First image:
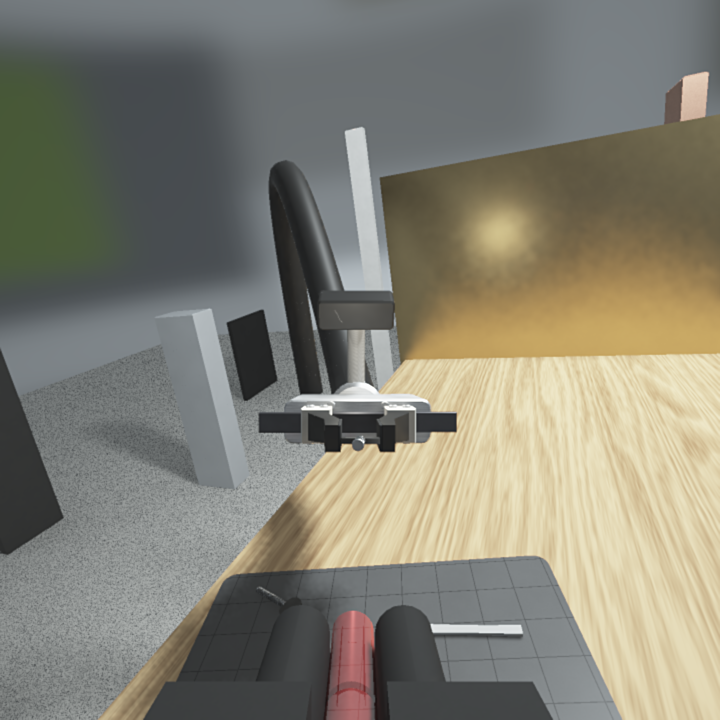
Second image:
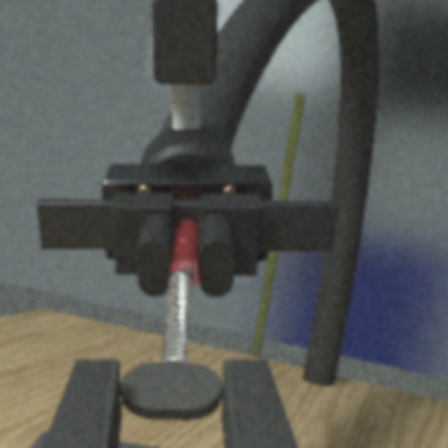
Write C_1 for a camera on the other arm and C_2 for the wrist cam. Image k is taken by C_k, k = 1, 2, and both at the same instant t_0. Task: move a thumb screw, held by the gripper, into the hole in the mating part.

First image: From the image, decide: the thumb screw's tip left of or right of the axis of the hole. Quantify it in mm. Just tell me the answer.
Right, 0.1 mm

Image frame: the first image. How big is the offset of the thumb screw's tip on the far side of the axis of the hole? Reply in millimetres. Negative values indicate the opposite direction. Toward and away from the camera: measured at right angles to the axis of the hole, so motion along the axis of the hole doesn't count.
-29.9

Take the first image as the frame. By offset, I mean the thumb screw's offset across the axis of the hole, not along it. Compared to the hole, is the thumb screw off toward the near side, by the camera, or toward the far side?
Toward the near side, 29.9 mm.

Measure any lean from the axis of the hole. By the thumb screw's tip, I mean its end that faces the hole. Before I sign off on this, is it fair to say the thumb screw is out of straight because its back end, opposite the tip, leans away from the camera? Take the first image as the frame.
Yes

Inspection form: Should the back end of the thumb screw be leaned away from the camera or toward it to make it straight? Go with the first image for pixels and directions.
The back end should be leaned 8° toward the camera.

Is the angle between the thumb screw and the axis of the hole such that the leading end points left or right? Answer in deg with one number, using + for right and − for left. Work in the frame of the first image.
-2
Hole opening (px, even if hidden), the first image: [353, 630]
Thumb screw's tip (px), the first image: [358, 445]
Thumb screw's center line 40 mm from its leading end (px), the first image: [360, 440]
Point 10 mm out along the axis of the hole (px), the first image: [353, 606]
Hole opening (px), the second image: [185, 278]
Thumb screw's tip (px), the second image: [180, 281]
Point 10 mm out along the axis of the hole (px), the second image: [185, 291]
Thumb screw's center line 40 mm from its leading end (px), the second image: [170, 399]
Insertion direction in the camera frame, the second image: [0.02, -0.50, 0.87]
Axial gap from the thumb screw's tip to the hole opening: 68.9 mm
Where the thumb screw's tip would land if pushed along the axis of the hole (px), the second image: [183, 191]
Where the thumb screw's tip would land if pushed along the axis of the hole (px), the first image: [356, 502]
